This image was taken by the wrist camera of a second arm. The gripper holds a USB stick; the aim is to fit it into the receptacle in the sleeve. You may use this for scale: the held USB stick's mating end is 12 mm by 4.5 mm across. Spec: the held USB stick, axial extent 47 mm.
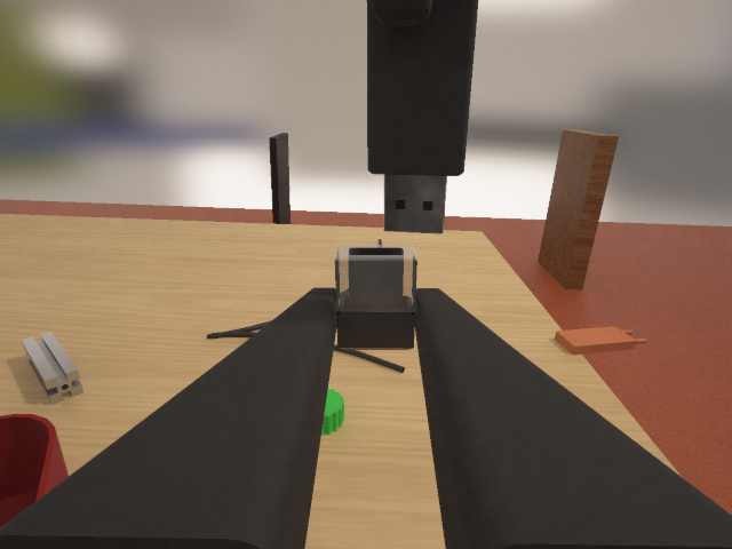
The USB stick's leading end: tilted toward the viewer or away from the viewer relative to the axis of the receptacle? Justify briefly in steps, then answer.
If it were straight, the USB stick would be seen about 74° from end-on
It's seen about 72° from end-on
Its tail end leans 74 - 72 = 2° toward the viewer, so its leading end points away from the viewer
Final answer: away

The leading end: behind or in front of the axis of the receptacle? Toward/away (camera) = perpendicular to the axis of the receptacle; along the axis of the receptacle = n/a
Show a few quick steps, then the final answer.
Leading end at (413, 229), receptacle at (375, 251)
Gap along the axis ≈ 8.1 mm
Pushed straight in, it lands at (412, 266)
Its miss has a component of 14.6 px toward the viewer
Scale that way ≈ 1.5 px/mm
Offset = 14.6 / 1.5 = 9.7 mm
Final answer: in front

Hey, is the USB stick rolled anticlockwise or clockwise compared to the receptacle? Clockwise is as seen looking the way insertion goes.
clockwise
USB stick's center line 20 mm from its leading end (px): (417, 126)
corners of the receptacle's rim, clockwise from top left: (349, 247), (402, 247), (404, 255), (347, 255)
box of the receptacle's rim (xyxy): [347, 247, 404, 255]
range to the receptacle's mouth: 10.3 cm
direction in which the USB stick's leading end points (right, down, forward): [0.01, 0.91, 0.40]
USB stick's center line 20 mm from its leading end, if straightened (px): (417, 126)
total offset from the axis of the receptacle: 12.7 mm
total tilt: 2°
